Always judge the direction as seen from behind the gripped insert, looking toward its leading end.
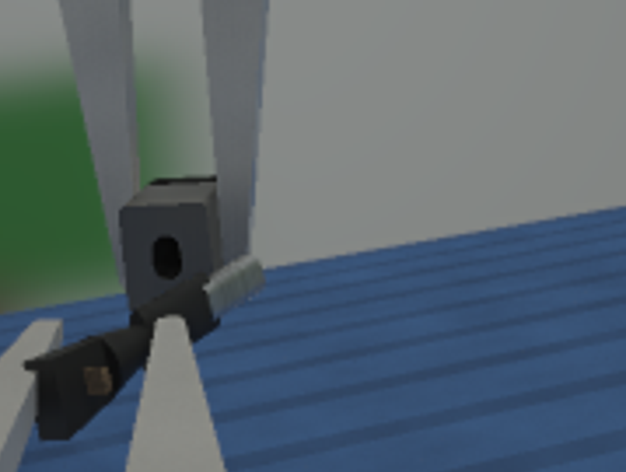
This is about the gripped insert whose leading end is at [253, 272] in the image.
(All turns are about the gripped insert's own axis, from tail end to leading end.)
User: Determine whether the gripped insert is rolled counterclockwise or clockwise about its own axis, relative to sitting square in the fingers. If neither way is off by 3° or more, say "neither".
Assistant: counterclockwise

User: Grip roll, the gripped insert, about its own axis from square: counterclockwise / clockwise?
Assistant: counterclockwise
